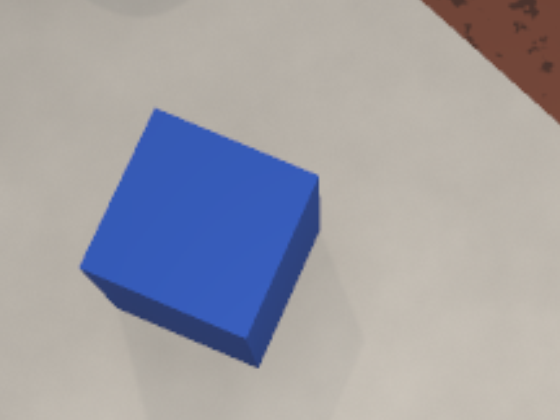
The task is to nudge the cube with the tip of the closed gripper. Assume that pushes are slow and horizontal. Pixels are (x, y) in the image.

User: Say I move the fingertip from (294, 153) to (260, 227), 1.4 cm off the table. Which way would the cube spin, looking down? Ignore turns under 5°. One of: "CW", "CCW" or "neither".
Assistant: CW
